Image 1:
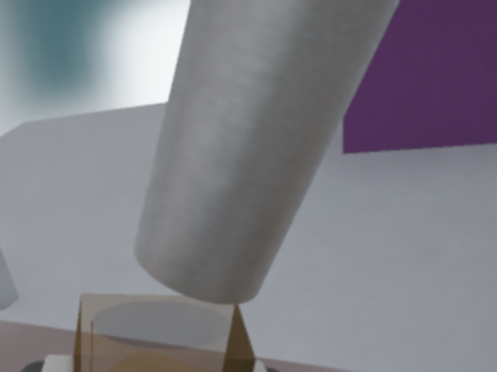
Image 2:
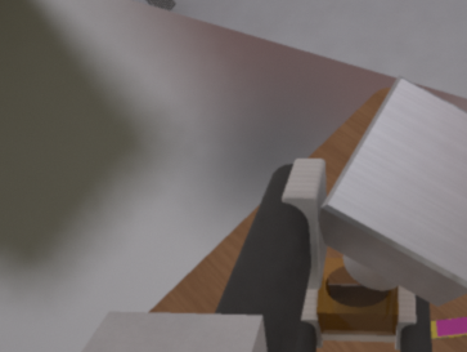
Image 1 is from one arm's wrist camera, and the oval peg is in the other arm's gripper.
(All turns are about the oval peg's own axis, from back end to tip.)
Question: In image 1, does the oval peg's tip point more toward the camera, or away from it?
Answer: away
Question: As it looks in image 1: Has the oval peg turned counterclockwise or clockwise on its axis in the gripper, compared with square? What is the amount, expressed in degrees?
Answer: clockwise, 27 deg
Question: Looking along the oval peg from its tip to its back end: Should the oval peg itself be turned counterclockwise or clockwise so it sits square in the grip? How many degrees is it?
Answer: clockwise, 27 deg
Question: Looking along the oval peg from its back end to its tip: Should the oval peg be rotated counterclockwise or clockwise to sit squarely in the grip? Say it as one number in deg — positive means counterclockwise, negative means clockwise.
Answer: 27
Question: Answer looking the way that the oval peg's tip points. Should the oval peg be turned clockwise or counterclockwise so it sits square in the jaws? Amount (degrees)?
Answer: counterclockwise, 27 deg
